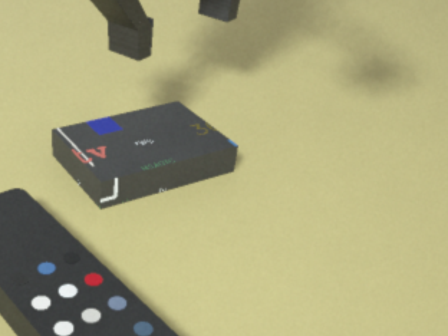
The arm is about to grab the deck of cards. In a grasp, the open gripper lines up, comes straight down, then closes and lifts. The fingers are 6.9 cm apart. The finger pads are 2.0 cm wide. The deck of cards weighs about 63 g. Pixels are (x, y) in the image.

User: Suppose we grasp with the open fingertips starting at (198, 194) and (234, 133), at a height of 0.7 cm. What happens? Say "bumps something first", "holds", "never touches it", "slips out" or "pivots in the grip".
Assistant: slips out
